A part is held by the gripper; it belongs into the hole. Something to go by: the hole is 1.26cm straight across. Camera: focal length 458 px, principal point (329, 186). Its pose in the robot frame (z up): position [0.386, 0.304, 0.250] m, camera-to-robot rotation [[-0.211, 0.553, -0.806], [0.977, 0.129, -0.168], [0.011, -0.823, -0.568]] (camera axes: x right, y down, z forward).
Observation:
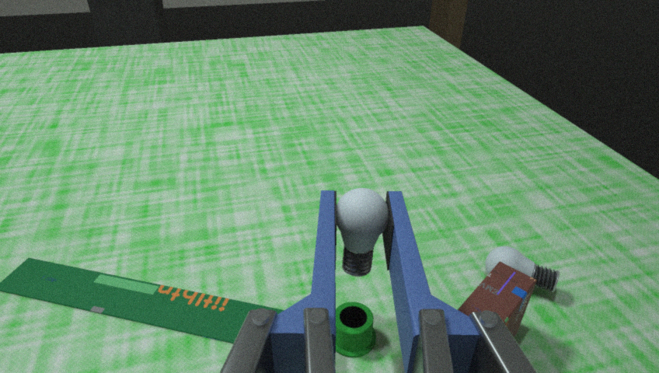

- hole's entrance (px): (353, 316)
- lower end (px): (356, 268)
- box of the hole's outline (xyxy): [339, 305, 367, 328]
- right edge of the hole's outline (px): (367, 317)
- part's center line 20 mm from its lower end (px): (360, 225)
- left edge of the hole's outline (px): (339, 315)
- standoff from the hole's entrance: 34.9 mm
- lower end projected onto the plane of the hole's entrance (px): (353, 324)
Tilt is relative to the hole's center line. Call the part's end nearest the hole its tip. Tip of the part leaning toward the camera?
Yes
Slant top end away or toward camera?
toward
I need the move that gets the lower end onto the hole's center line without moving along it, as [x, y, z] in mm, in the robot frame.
[-4.5, -0.7, 0.0]
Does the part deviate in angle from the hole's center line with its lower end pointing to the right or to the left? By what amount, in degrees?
2° left
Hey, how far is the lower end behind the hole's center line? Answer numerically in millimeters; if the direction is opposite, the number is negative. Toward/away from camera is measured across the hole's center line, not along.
-4.5
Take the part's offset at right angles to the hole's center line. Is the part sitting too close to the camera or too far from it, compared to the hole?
Too close
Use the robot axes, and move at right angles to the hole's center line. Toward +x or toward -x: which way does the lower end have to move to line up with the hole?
-x
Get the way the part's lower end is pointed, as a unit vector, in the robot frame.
[0.13, -0.01, -0.99]
